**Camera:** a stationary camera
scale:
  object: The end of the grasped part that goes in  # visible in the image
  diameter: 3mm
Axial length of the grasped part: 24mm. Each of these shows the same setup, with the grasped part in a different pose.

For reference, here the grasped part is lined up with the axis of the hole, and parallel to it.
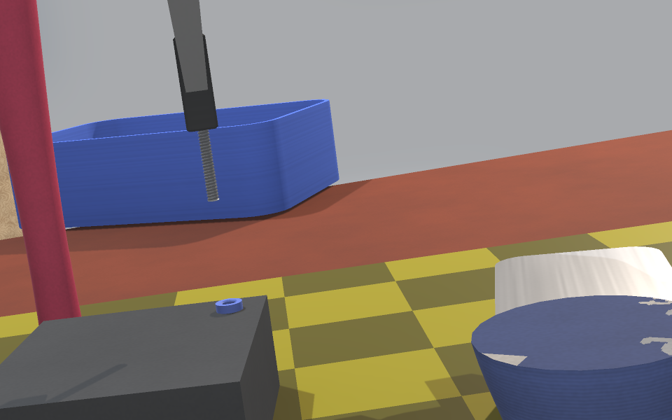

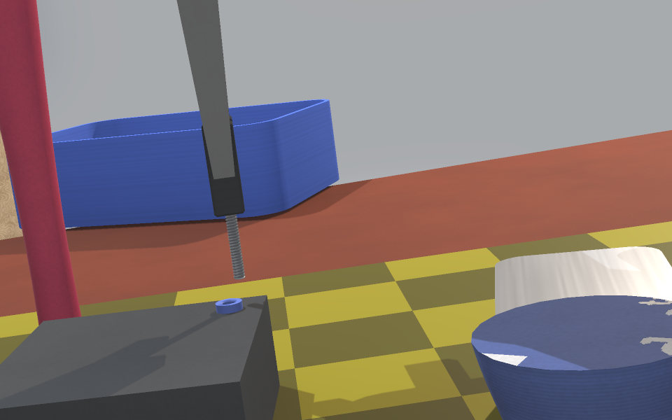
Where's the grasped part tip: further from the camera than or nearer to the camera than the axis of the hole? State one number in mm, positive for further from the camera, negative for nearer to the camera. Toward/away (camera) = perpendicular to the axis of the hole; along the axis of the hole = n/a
4.2
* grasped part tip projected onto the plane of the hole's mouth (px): [242, 295]

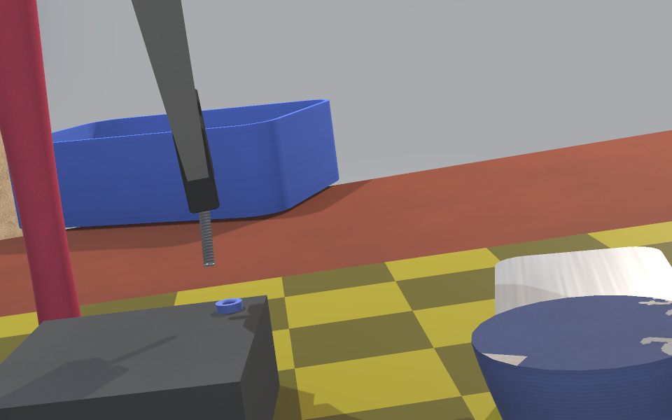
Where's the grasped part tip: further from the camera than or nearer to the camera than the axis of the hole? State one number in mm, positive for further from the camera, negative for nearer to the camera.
-2.7
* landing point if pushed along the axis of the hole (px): [215, 306]

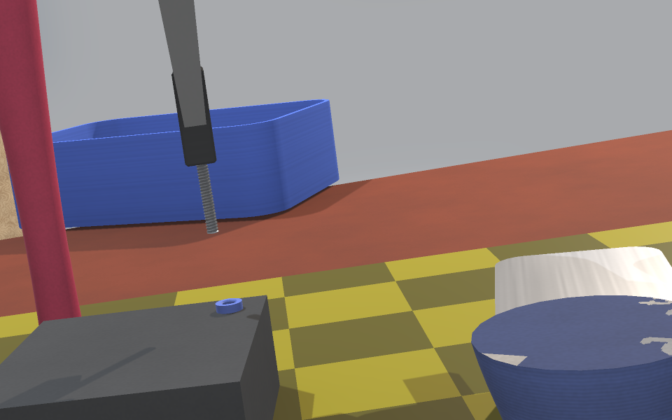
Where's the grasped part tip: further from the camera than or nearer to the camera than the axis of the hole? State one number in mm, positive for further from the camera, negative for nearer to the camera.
0.0
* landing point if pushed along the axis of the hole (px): [223, 302]

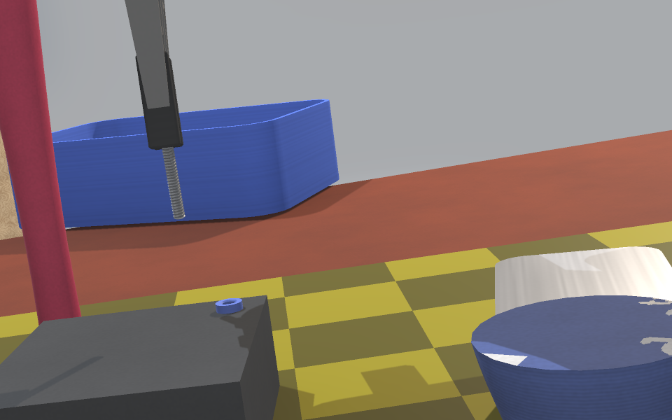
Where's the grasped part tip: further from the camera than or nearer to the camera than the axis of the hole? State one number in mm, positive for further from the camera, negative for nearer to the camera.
4.7
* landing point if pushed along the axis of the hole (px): [192, 302]
